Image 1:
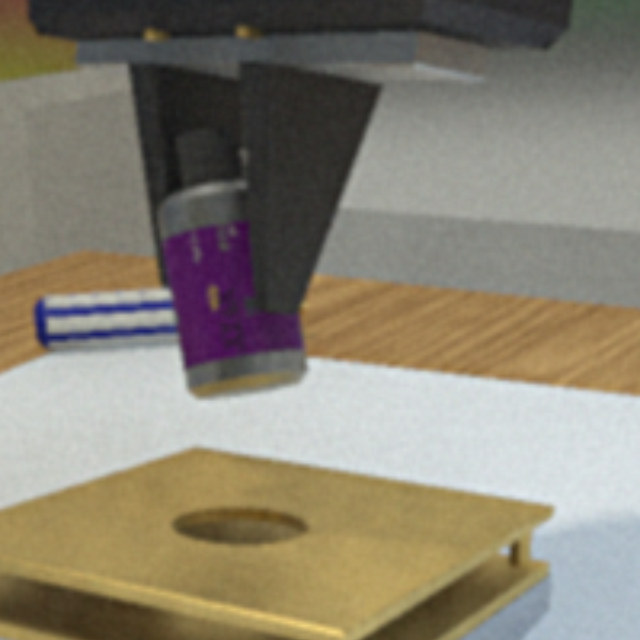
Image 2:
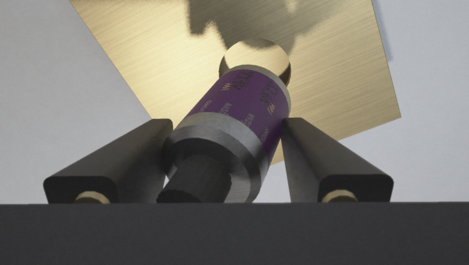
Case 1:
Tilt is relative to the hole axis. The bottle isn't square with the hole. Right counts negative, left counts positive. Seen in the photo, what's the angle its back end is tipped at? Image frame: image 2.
18°

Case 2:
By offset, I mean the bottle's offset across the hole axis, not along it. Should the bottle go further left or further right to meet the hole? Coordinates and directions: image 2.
right

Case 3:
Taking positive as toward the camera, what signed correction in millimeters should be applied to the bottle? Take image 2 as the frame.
-3.0 mm

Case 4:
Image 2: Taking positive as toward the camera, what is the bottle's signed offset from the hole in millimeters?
+3.0 mm

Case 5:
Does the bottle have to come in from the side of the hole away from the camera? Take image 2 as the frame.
No
